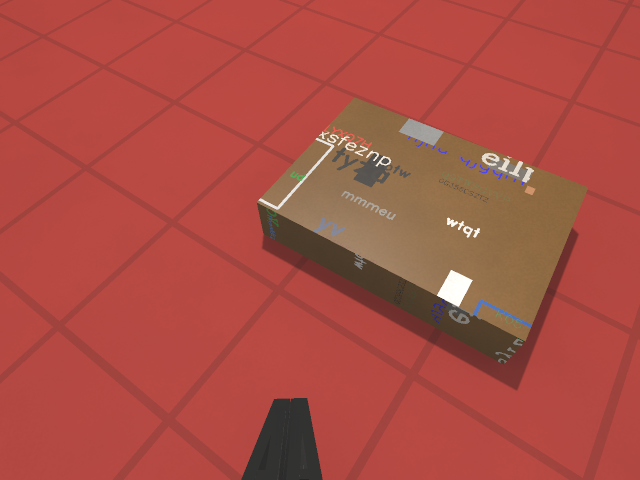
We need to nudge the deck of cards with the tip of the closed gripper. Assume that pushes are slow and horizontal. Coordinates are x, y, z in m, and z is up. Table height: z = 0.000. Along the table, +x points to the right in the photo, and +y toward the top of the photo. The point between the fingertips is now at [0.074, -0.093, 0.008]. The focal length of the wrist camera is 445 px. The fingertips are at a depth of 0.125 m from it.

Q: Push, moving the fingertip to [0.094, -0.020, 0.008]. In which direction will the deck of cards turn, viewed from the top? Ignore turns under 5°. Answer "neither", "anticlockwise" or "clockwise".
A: clockwise
